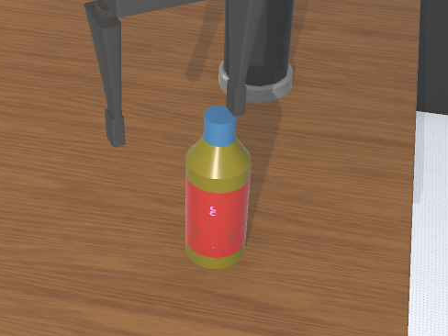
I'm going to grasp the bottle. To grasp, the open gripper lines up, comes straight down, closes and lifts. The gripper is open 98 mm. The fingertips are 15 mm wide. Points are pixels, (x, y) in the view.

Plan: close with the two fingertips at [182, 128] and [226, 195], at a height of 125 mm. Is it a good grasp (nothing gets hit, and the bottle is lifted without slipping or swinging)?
No
